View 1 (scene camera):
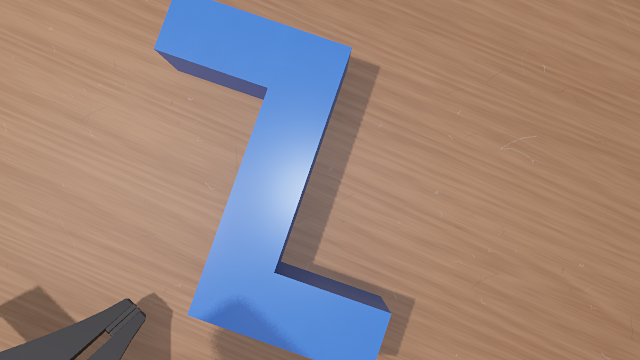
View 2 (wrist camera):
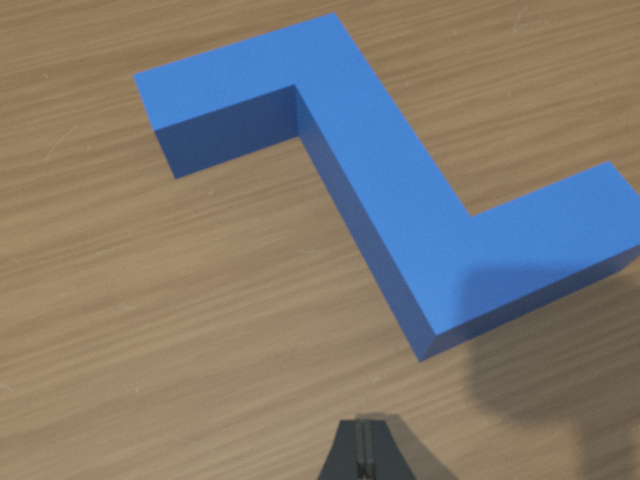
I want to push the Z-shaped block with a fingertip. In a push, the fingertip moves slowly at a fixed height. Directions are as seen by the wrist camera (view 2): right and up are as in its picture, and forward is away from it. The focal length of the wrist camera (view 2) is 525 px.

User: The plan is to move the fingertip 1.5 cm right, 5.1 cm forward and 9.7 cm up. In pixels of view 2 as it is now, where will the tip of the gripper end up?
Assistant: [391, 123]

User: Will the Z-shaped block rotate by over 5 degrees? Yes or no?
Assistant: Yes

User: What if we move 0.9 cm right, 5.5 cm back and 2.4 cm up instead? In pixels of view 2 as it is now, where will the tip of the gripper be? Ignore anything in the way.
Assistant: [435, 400]

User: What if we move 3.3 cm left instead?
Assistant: [245, 426]
